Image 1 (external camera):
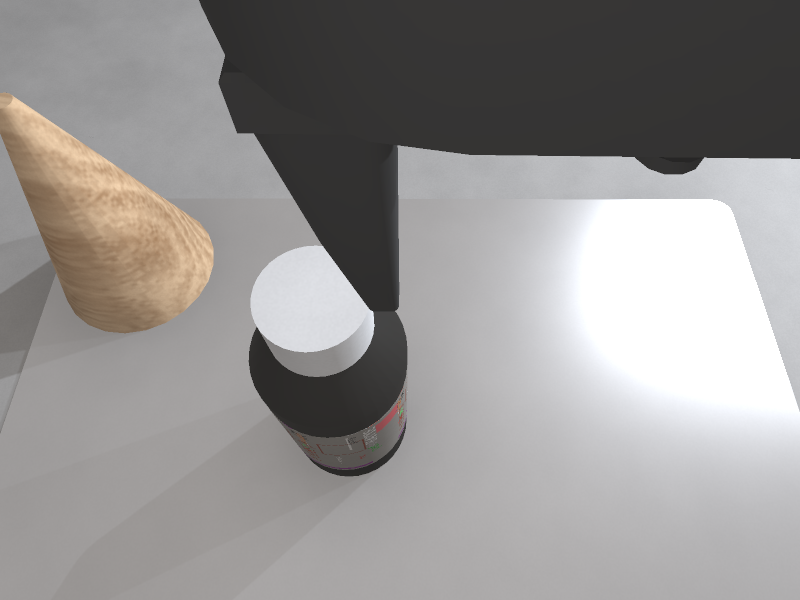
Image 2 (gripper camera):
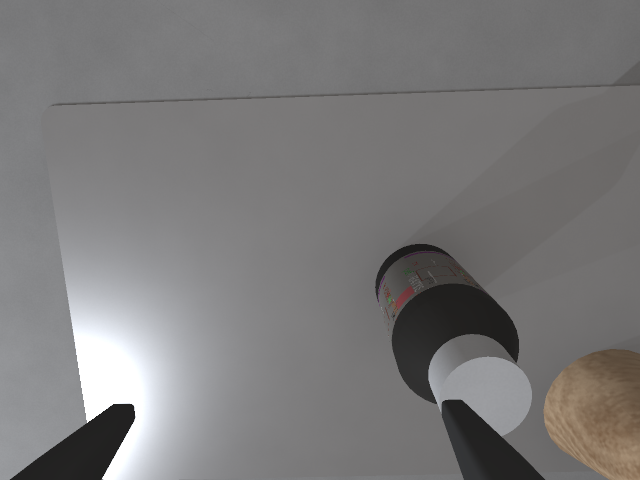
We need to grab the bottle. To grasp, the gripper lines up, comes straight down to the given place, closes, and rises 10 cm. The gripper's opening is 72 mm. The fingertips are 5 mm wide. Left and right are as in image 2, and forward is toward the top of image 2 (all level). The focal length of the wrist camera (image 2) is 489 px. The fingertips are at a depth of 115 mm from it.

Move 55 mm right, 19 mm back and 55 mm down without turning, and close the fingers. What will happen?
It's held firmly, and lifts cleanly.

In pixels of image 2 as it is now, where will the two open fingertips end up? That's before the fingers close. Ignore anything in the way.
[354, 373] and [560, 371]

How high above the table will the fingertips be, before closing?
86 mm
